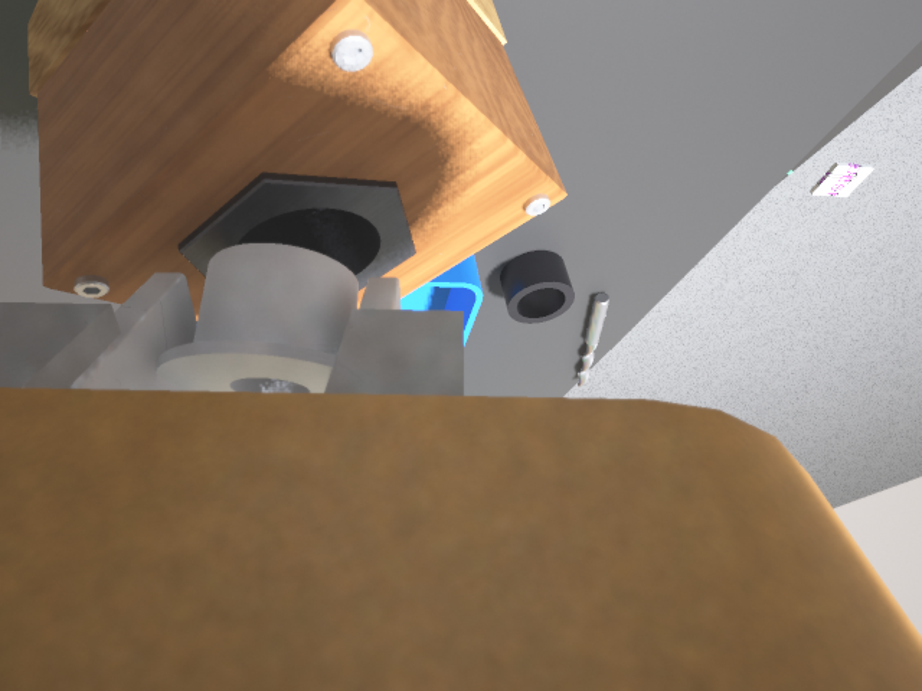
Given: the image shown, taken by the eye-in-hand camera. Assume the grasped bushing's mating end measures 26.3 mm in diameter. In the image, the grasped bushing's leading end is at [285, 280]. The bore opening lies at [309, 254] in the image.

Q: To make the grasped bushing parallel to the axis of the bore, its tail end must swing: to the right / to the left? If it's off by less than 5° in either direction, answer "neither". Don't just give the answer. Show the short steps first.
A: Leading end at [285, 280]
20 mm back along its center line: [271, 385]
If it were straight, that would be at [306, 380]
The difference has a component of 35.5 px to the left
At about 6.14 px/mm, that's 35.5 / 6.14 = 5.8 mm
Its tail end leans asin(5.8 / 20) = 17° that way, so its leading end points to the right
Final answer: Right
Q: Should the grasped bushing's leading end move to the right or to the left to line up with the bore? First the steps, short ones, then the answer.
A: Leading end at [285, 280], bore at [309, 254]
Gap along the axis ≈ 7.7 mm
Pushed straight in, it lands at [278, 245]
Its miss has a component of 28.6 px to the left
Scale that way ≈ 5.38 px/mm
Offset = 28.6 / 5.38 = 5.3 mm
Final answer: Right
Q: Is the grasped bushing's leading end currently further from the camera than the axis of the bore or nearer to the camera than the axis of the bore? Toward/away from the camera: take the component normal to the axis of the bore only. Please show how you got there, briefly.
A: Leading end at [285, 280], bore at [309, 254]
Gap along the axis ≈ 7.7 mm
Pushed straight in, it lands at [278, 245]
Its miss has a component of 13.3 px nearer to the camera
Scale that way ≈ 2.96 px/mm
Offset = 13.3 / 2.96 = 4.5 mm
Final answer: Nearer
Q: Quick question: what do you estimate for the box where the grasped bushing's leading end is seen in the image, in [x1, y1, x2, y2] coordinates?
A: [208, 243, 358, 310]
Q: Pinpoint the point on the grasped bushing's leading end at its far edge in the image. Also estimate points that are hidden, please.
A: [295, 310]
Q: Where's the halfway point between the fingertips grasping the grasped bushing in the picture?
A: [286, 329]
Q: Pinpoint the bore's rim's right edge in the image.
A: [380, 242]
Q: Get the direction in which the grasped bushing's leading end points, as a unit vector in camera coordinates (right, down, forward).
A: [0.02, -0.93, 0.36]
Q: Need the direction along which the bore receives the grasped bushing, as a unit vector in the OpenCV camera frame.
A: [-0.28, -0.89, 0.36]
